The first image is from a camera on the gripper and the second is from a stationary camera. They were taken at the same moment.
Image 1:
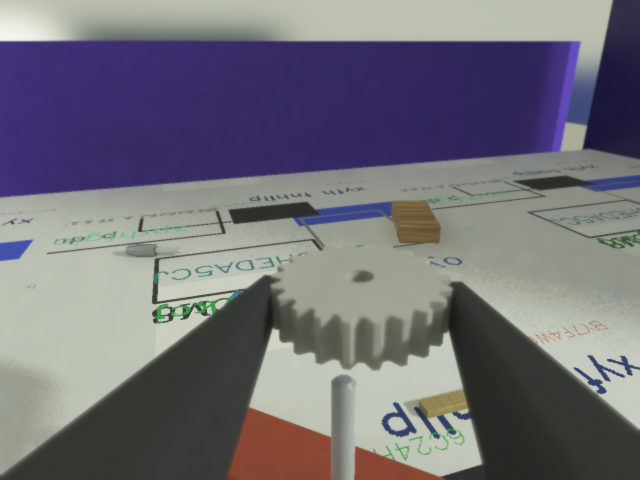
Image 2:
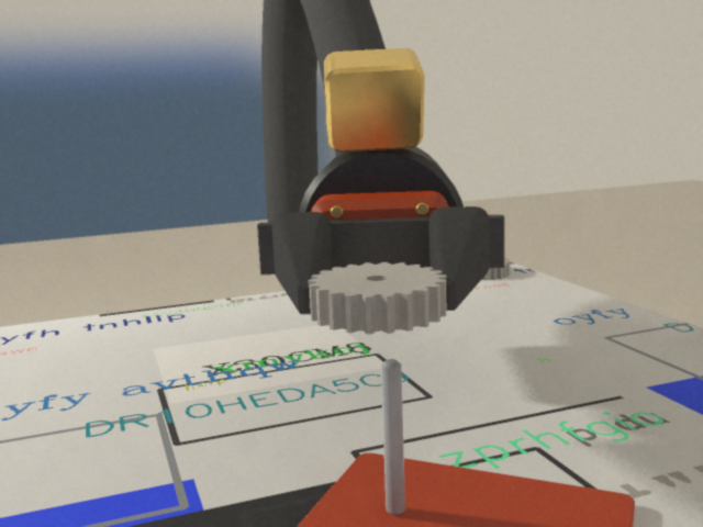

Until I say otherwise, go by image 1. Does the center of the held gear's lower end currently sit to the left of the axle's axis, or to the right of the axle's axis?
Right
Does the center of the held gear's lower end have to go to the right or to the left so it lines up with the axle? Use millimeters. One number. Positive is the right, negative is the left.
-3.4
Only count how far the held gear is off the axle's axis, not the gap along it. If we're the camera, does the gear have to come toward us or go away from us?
toward us
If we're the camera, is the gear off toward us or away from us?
away from us
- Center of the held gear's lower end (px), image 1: [359, 316]
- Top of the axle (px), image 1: [343, 379]
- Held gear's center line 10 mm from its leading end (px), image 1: [359, 277]
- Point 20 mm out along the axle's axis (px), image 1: [344, 307]
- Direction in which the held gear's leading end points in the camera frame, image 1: [0.01, 0.93, 0.36]
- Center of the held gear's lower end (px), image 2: [378, 312]
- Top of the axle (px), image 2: [391, 361]
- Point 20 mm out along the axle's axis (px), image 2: [389, 297]
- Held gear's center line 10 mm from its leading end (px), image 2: [377, 279]
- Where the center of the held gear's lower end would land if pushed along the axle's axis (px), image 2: [379, 364]
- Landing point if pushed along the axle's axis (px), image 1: [357, 373]
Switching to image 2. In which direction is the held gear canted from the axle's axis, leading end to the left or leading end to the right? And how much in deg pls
0 degrees
